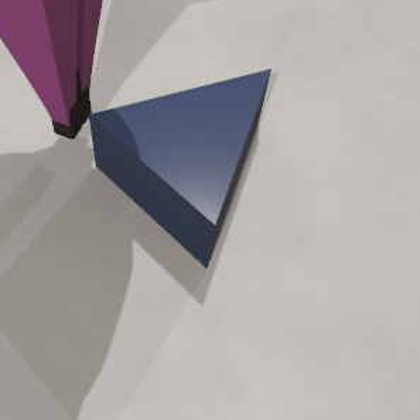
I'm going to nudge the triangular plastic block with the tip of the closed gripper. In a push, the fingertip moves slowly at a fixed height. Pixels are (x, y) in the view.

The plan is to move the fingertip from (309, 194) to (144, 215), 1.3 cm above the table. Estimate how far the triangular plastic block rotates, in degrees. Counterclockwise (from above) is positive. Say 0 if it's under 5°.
-41
